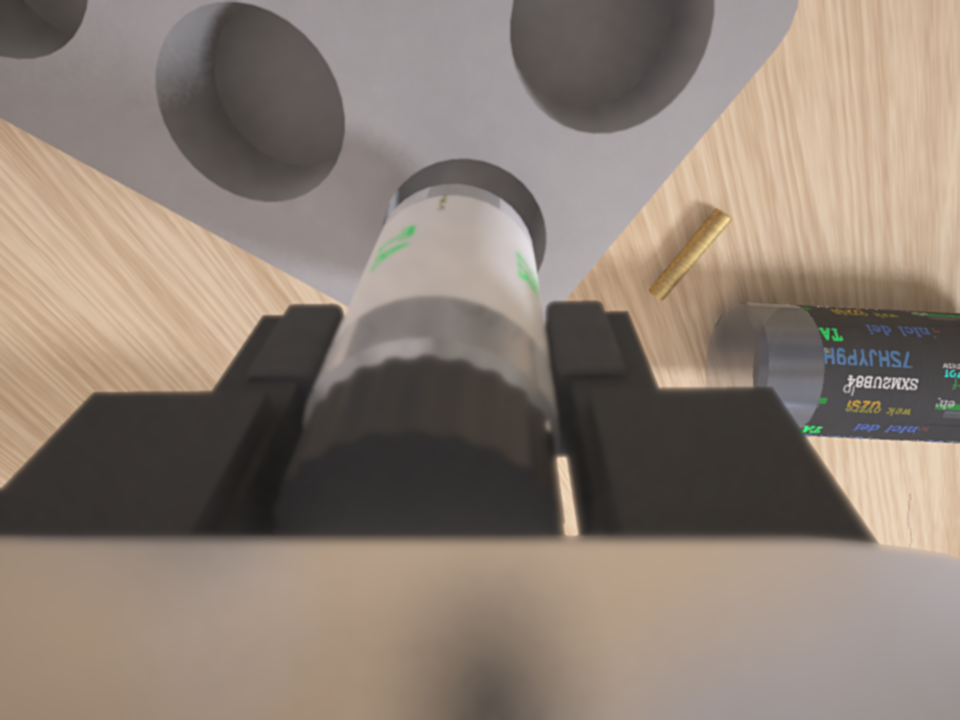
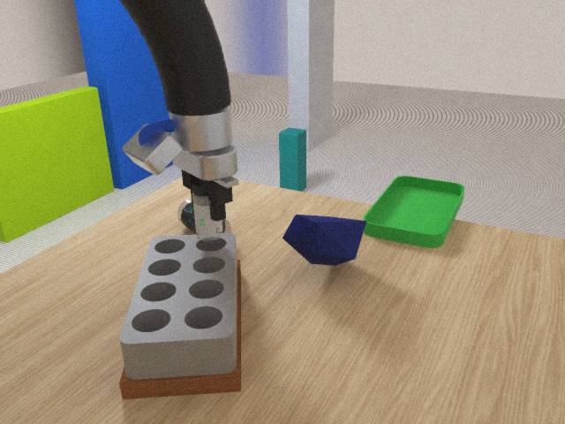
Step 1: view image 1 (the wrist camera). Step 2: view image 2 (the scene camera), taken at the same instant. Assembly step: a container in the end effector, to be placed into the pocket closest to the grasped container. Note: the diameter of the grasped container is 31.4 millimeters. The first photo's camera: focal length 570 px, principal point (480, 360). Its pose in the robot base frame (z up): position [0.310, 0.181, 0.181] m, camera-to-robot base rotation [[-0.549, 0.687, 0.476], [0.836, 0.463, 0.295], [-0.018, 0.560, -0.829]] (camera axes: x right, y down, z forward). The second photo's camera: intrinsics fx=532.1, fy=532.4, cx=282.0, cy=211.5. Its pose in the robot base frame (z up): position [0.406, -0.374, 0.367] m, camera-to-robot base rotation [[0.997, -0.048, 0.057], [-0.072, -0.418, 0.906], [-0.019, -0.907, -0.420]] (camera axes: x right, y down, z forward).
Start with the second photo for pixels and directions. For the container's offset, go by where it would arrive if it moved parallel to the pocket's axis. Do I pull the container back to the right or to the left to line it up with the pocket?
right
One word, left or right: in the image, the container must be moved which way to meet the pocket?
right
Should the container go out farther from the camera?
Yes
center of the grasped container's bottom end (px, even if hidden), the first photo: (456, 257)
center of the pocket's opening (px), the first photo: (464, 242)
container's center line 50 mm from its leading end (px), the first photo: (436, 413)
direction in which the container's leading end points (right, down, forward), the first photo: [0.02, -0.56, 0.83]
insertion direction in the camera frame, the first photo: [0.02, -0.56, 0.83]
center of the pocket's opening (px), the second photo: (211, 244)
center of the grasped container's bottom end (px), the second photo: (209, 236)
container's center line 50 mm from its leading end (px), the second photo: (206, 197)
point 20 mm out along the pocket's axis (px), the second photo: (209, 229)
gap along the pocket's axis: 11.9 mm
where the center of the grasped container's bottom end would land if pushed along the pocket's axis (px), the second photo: (210, 244)
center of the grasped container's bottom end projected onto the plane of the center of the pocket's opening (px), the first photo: (459, 235)
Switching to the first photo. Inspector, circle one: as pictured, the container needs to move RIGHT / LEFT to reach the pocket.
Right
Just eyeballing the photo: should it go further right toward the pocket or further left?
It should go further right.
